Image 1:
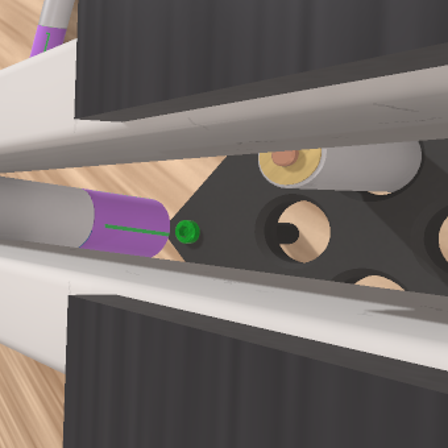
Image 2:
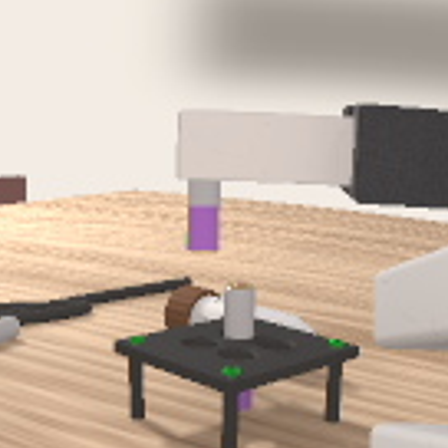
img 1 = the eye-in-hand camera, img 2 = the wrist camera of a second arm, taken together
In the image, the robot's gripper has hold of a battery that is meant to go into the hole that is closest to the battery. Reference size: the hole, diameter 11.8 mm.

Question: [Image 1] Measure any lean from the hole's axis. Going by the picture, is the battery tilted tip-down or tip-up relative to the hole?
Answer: tip-down

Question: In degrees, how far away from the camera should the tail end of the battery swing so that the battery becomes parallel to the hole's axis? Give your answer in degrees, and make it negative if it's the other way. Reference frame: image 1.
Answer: 0
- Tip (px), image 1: [147, 228]
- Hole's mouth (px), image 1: [290, 231]
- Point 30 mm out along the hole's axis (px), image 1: [152, 228]
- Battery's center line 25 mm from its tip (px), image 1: [17, 211]
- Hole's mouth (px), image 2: [201, 342]
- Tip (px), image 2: [202, 250]
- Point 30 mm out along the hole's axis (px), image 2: [202, 253]
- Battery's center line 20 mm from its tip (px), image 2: [204, 189]
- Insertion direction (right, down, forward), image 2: [-0.04, 0.94, 0.33]
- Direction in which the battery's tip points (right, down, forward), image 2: [-0.03, 0.97, 0.24]
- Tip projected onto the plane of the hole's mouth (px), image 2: [201, 342]
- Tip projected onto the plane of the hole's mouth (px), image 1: [290, 231]
